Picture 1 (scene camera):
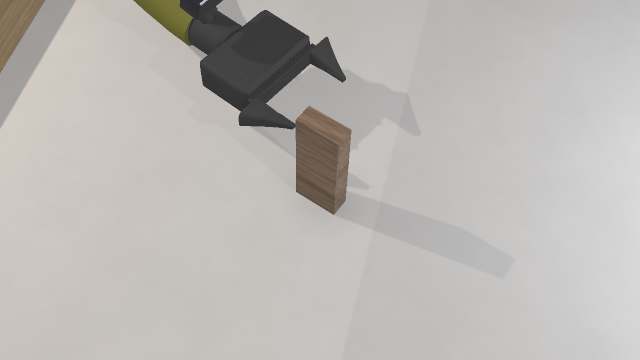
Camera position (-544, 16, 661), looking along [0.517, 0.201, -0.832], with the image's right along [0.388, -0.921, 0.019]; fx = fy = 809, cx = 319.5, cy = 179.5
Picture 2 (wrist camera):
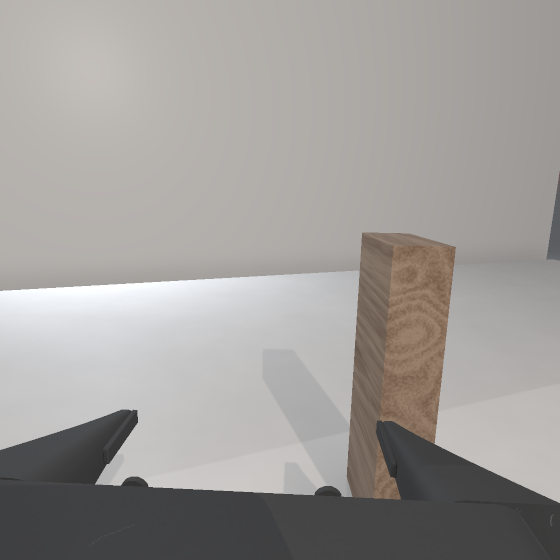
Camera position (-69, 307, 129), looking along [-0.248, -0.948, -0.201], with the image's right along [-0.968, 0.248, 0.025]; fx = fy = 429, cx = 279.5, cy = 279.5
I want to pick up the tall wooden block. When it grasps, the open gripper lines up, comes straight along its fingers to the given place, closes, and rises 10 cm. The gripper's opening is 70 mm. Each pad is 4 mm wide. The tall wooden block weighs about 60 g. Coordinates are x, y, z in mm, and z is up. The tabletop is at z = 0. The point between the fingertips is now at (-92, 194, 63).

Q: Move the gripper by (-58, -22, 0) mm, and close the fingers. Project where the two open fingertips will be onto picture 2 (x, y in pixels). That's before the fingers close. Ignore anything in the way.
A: (303, 370) and (491, 378)

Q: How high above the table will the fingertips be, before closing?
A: 63 mm

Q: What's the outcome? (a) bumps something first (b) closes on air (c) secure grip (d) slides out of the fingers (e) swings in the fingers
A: c

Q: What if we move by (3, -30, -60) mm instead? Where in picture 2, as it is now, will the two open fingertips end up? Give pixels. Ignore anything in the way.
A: (140, 519) and (321, 529)

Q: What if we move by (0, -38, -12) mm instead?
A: (145, 395) and (328, 403)

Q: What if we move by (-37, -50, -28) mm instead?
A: (235, 408) and (396, 415)

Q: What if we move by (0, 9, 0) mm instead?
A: (135, 432) and (391, 443)
